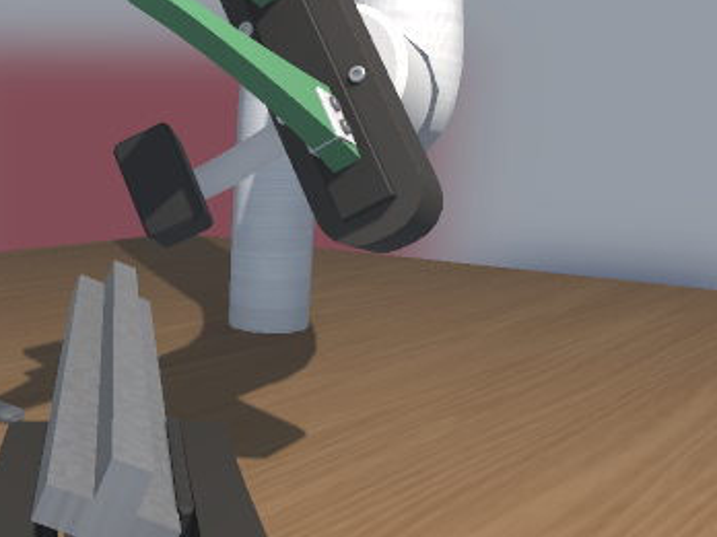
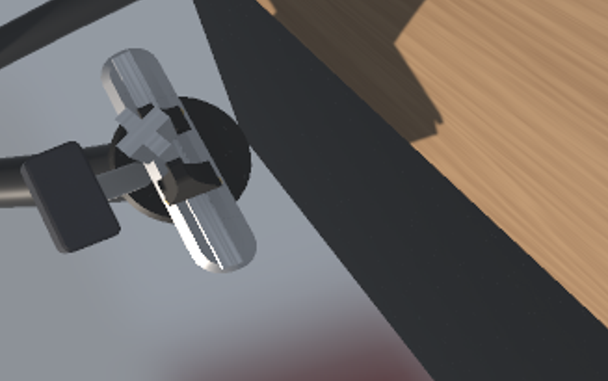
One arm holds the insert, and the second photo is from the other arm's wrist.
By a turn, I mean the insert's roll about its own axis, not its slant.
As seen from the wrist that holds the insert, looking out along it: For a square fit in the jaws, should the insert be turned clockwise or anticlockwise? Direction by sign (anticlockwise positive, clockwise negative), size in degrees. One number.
+22.1

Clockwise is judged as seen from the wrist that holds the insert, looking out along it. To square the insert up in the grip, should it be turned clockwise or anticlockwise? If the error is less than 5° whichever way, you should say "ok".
anticlockwise

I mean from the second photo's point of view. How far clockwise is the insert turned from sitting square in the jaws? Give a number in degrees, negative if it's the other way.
-22.1

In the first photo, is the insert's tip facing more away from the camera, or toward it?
away
